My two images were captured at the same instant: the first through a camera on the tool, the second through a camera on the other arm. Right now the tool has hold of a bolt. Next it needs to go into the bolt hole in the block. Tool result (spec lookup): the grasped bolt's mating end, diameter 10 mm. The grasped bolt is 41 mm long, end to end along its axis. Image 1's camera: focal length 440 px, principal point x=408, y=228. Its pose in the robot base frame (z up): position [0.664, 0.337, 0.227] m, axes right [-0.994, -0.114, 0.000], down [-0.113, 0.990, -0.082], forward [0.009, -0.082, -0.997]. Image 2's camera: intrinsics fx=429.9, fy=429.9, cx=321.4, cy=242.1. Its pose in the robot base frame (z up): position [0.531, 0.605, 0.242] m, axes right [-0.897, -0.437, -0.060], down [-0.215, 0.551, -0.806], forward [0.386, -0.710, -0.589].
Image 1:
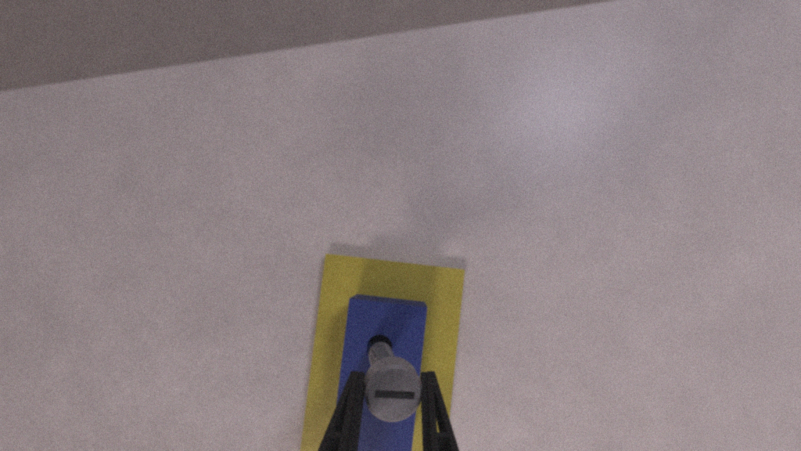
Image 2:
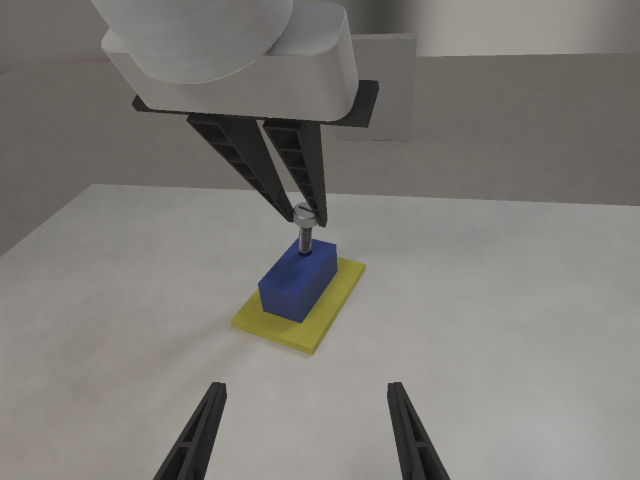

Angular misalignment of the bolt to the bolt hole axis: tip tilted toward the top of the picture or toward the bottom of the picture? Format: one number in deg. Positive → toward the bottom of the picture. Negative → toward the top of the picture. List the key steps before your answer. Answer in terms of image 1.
Tip at x=380, y=353
30 mm back along its center line: x=390, y=381
If it were straight, that would be at x=374, y=370
The difference has a component of 11.3 px toward the bottom of the picture
At about 2.95 px/mm, that's 11.3 / 2.95 = 3.8 mm
Its rear end leans asin(3.8 / 30) = 7° that way, so its tip points toward the top of the picture
Answer: -7
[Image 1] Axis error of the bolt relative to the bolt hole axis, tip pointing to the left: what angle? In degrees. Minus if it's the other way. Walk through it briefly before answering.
Tip at x=380, y=353
30 mm back along its center line: x=390, y=381
If it were straight, that would be at x=374, y=370
The difference has a component of 15.4 px to the right
At about 2.88 px/mm, that's 15.4 / 2.88 = 5.3 mm
Its rear end leans asin(5.3 / 30) = 10° that way, so its tip points to the left
Answer: 10
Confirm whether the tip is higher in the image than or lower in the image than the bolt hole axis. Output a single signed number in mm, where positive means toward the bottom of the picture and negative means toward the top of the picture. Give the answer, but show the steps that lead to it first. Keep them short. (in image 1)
Tip at x=380, y=353, bolt hole at x=379, y=347
Gap along the axis ≈ 5.2 mm
Pushed straight in, it lands at x=380, y=350
Its miss has a component of 3.2 px toward the bottom of the picture
Scale that way ≈ 2.39 px/mm
Offset = 3.2 / 2.39 = 1.3 mm
Answer: 1.3
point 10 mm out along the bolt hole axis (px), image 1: x=377, y=352
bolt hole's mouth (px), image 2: x=305, y=252
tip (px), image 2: x=304, y=248
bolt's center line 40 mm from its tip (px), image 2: x=306, y=210
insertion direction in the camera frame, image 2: [0.06, 0.81, 0.59]
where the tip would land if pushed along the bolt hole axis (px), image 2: x=305, y=253
